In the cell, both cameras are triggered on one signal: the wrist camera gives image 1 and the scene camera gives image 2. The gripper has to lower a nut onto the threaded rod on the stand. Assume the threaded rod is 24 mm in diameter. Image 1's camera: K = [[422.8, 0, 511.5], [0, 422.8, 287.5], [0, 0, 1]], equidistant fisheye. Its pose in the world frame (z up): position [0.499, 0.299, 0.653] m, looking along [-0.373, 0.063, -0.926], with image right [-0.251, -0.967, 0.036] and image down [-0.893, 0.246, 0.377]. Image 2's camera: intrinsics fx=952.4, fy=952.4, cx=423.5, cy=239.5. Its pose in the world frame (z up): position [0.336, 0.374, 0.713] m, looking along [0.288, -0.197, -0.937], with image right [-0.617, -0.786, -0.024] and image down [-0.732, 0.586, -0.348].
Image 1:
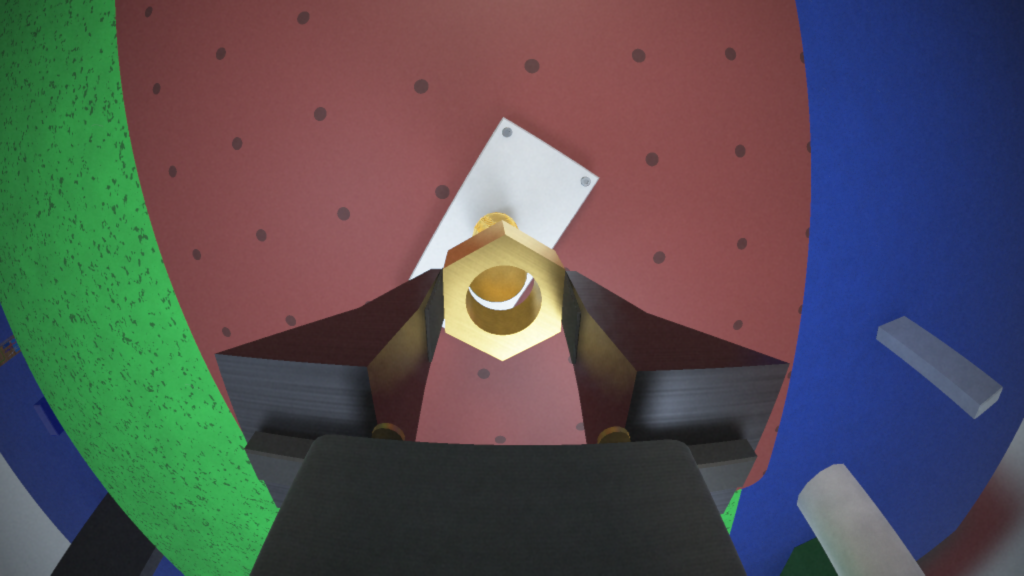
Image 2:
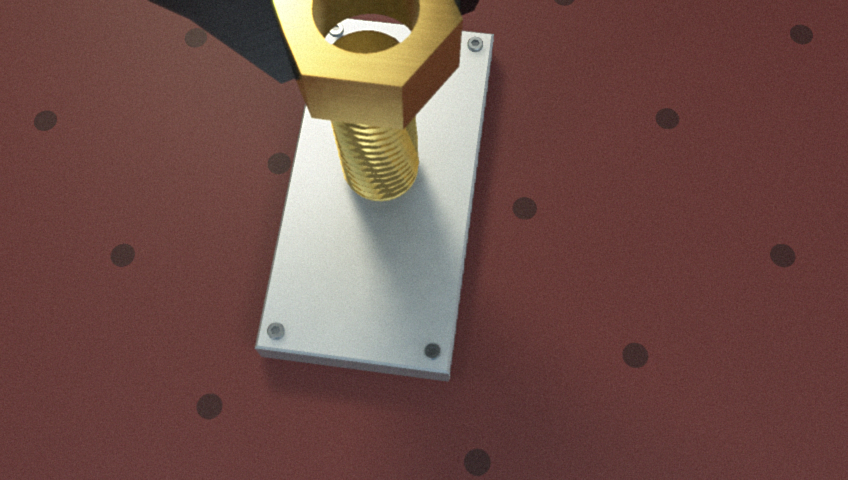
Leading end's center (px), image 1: (501, 279)
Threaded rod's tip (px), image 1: (496, 275)
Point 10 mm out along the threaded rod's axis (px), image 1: (496, 285)
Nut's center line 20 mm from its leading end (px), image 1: (503, 301)
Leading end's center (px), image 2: (370, 56)
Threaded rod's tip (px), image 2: (365, 67)
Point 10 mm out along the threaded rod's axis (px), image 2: (362, 46)
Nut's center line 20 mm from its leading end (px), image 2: (365, 8)
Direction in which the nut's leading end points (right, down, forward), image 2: [0.00, 0.36, 0.93]
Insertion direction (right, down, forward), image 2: [0.02, 0.35, 0.94]
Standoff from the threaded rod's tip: 4.3 mm
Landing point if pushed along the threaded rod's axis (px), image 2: (371, 65)
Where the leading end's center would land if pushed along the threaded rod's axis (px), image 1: (500, 275)
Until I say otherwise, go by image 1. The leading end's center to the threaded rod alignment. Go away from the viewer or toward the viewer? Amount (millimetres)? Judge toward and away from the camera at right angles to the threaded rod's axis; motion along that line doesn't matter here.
Away, 0.1 mm
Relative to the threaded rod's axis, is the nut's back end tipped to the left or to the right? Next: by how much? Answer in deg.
Right, 2 degrees
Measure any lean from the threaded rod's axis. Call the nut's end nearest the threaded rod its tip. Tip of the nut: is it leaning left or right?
Left.
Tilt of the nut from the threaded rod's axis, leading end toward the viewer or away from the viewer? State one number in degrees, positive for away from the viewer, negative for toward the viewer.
0
